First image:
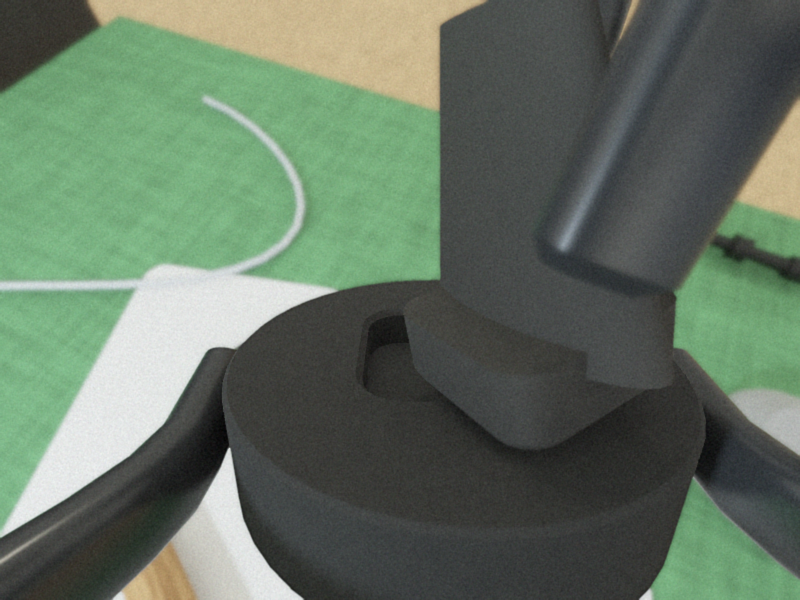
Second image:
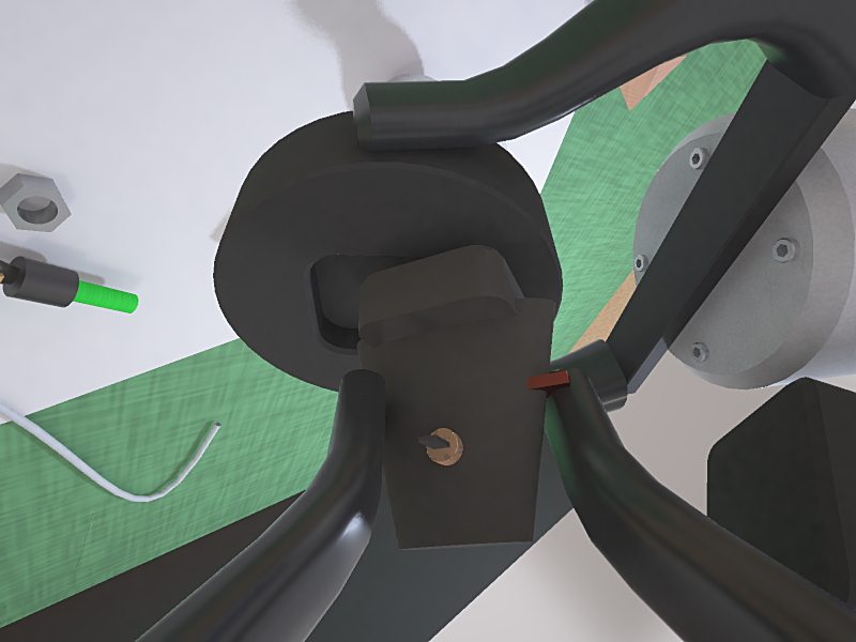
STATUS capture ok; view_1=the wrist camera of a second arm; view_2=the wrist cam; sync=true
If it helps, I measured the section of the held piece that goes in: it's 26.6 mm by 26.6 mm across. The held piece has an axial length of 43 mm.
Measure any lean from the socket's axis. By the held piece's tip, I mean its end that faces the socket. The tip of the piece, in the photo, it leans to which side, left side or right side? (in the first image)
right
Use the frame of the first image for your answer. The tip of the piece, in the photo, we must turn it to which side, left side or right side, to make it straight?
left
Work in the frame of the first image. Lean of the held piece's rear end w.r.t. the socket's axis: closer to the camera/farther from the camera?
Closer
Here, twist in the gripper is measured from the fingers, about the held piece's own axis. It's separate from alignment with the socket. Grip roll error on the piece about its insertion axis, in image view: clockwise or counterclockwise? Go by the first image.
counterclockwise
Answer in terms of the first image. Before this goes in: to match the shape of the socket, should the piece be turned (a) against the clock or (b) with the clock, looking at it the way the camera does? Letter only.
b
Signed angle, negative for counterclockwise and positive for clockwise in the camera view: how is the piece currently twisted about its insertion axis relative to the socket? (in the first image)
-28°
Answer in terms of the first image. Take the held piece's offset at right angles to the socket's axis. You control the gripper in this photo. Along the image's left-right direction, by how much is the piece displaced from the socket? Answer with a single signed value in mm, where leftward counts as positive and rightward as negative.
-11.6 mm
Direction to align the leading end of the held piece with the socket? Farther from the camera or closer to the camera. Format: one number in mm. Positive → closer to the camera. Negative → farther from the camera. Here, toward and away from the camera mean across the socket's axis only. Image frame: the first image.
-9.4
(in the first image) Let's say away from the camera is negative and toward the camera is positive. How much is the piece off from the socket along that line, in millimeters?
+9.4 mm
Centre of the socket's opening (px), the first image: (454, 345)
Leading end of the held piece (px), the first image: (532, 366)
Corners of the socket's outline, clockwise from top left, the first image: (370, 310), (520, 310), (577, 397), (359, 396)
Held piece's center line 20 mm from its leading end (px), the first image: (520, 226)
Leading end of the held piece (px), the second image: (447, 294)
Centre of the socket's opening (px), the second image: (385, 311)
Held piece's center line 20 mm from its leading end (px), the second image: (453, 395)
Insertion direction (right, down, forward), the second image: [-0.02, -0.77, 0.64]
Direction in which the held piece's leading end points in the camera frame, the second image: [-0.03, -0.88, 0.47]
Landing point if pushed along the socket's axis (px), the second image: (446, 282)
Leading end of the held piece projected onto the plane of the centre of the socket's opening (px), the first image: (529, 385)
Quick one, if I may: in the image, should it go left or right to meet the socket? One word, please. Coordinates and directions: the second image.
left
